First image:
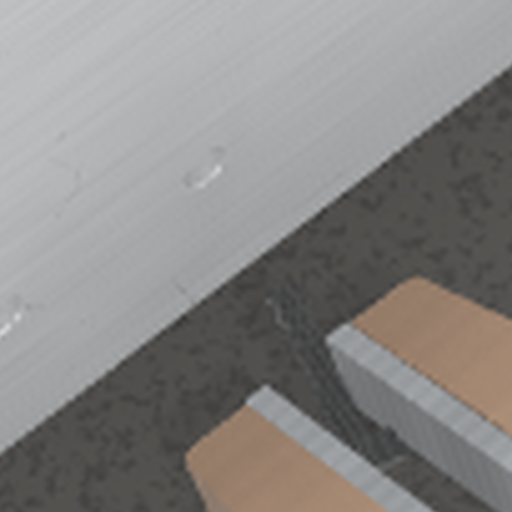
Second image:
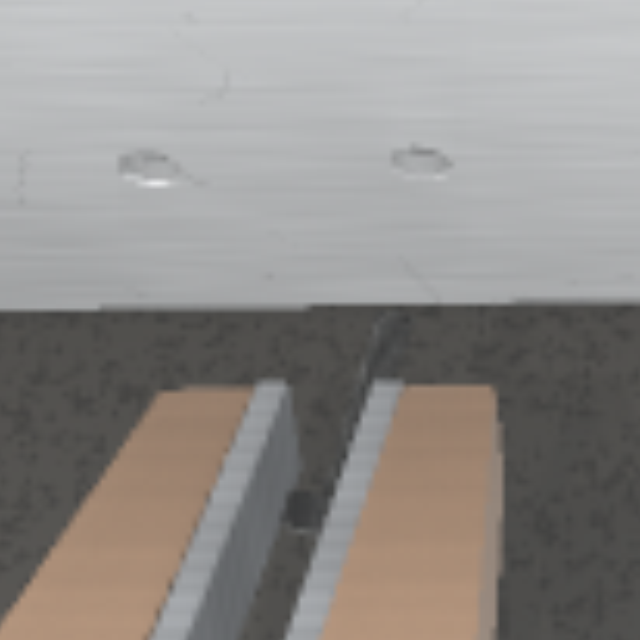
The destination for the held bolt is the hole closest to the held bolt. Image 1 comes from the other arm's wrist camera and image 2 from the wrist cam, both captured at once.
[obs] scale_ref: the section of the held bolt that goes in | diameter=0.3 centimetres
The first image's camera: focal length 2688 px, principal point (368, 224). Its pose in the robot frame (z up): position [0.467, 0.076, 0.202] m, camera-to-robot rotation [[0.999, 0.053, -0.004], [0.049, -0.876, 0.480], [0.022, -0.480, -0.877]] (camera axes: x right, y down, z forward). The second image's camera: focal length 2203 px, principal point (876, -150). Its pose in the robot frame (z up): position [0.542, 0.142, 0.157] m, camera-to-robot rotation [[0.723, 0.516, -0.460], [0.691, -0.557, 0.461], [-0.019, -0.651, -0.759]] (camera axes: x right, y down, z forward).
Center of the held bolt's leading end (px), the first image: (281, 289)
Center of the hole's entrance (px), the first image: (205, 168)
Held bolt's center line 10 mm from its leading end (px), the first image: (336, 403)
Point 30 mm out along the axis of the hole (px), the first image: (459, 433)
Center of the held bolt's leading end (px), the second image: (397, 315)
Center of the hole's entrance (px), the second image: (420, 164)
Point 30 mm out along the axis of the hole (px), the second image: (362, 550)
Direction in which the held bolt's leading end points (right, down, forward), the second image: [0.22, -0.89, 0.40]
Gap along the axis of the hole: 10.4 mm
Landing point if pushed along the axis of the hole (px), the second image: (415, 193)
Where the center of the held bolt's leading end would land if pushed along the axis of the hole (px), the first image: (197, 201)

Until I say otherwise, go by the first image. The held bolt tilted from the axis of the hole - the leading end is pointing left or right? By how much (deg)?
Right, 18 deg

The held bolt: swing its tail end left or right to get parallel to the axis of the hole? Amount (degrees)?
Right, 18 deg

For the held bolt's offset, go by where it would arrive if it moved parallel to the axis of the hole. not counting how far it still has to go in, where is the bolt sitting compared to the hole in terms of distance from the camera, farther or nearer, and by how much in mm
farther, 3.4 mm

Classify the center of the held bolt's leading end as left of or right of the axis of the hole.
Left

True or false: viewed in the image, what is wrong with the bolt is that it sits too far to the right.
False

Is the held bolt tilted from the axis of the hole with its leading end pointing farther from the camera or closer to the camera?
Closer

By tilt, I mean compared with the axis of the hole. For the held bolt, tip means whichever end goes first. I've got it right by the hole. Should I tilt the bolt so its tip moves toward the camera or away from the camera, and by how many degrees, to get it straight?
Tip away from the camera, 11°

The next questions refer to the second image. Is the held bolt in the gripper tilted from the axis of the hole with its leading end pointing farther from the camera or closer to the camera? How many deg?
Can't tell exactly from this view: probably between 41 deg closer and 10 deg closer. I'd look again from closer, or from another side.
